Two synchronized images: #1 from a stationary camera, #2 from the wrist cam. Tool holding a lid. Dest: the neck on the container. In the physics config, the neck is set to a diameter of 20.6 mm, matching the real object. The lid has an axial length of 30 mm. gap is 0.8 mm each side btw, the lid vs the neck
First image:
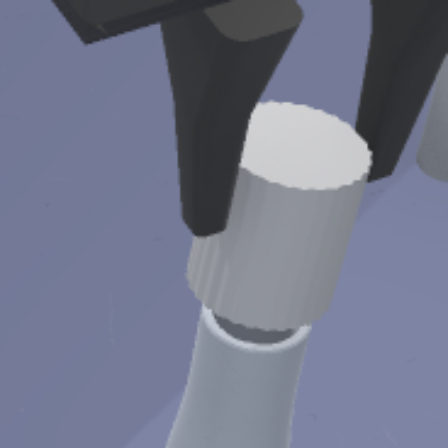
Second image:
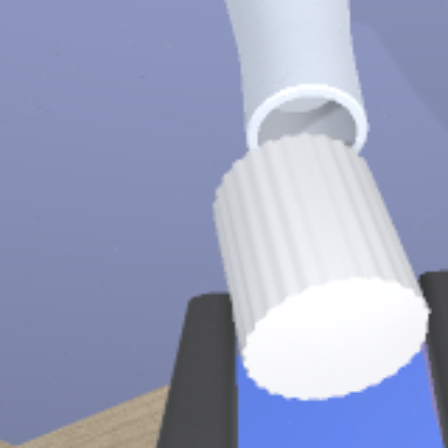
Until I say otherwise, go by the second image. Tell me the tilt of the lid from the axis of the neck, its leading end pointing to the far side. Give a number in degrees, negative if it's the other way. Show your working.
Leading end at (294, 202)
30 mm back along its center line: (337, 343)
If it were straight, that would be at (312, 358)
The difference has a component of 9.1 px to the near side
At about 3.74 px/mm, that's 9.1 / 3.74 = 2.4 mm
Its tail end leans asin(2.4 / 30) = 5° that way, so its leading end points to the far side
=> 5

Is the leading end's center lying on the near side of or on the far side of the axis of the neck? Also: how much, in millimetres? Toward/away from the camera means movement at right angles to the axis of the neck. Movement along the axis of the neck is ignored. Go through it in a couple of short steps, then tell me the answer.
The second image: leading end at (294, 202), neck at (307, 136)
The first image: leading end at (258, 284), neck at (257, 311)
Let g be the gap along the axis, d the offset away from the second image's camera, and s the offset to the right in the second image
s ≈ -3.6 mm
In the second image it looks 9.9 mm out along the axis: 0.67 g + 0.74 d + 0.02 s = 9.9
In the first image it looks 4.8 mm out along the axis: 0.72 g - 0.54 d + 0.44 s = 4.8
Solving: g = 11.3 mm, d = 3.2 mm
=> 3.2 mm to the far side
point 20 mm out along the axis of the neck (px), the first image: (273, 232)
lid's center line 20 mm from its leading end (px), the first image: (282, 193)
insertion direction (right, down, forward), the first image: [-0.05, 0.63, 0.77]
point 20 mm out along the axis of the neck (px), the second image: (319, 226)
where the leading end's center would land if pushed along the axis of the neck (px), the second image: (288, 154)
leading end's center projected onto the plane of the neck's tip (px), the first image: (249, 328)

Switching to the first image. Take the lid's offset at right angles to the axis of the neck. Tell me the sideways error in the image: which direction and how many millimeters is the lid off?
Left, 0.7 mm

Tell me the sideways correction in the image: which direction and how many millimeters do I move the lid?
Right, 0.7 mm
